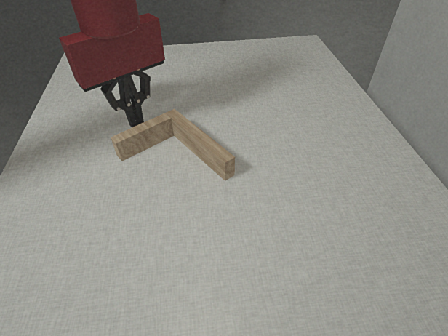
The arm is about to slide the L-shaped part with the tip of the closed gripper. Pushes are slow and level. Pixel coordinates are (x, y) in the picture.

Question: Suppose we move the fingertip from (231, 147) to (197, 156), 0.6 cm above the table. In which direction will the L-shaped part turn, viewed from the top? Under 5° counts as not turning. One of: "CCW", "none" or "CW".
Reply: CW
